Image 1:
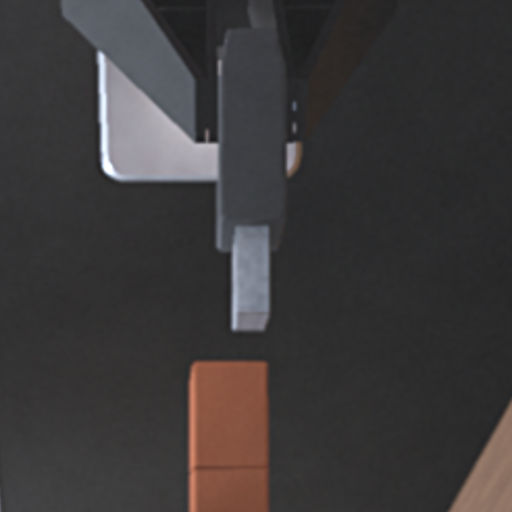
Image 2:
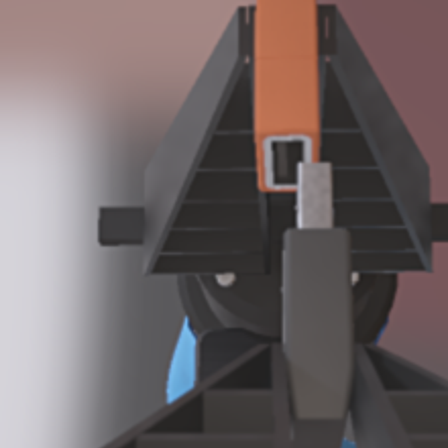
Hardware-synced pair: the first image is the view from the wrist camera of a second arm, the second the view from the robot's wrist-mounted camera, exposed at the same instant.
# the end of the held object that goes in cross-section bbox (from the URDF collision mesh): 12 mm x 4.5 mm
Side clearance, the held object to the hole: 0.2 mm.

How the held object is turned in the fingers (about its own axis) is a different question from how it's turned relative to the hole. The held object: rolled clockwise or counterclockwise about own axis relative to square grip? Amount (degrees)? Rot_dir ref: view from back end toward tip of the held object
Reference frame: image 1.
0.0°
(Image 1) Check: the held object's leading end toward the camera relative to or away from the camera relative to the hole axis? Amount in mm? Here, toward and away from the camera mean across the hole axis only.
Away, 6.1 mm
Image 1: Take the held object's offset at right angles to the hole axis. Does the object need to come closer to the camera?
Yes.
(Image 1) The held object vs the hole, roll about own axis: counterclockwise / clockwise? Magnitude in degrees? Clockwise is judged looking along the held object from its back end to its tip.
Clockwise, 1.7°
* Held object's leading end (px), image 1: (251, 322)
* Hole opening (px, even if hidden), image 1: (227, 371)
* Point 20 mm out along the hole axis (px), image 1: (226, 220)
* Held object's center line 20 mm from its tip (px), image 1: (250, 178)
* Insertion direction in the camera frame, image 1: [0.00, 1.00, -0.03]
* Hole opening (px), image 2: (288, 163)
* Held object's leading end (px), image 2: (313, 184)
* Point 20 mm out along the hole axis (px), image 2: (289, 280)
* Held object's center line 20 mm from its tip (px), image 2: (315, 310)
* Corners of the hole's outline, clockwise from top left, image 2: (270, 140), (304, 139), (304, 184), (273, 185)
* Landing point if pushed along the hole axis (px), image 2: (312, 140)
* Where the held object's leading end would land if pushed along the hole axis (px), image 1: (251, 377)
